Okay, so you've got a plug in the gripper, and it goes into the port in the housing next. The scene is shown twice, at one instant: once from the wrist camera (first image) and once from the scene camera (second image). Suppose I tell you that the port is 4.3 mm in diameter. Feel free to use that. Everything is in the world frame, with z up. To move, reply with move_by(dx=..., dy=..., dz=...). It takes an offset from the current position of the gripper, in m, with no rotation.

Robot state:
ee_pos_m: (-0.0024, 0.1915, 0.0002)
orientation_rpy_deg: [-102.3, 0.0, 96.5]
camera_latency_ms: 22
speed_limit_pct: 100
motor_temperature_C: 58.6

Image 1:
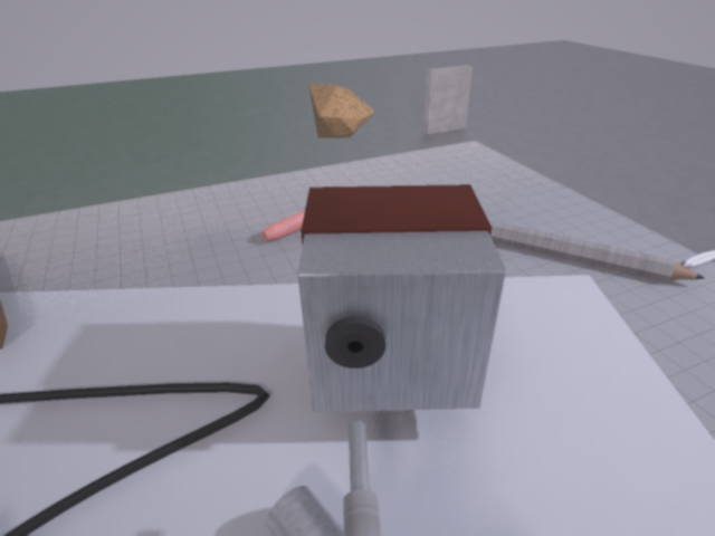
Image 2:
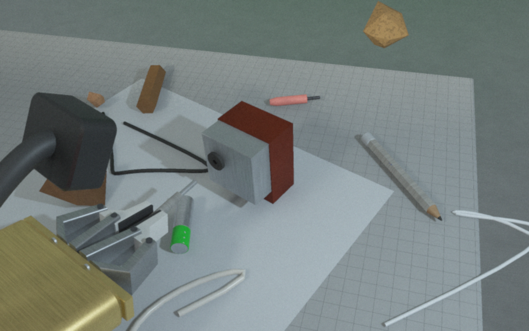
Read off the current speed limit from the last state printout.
100%
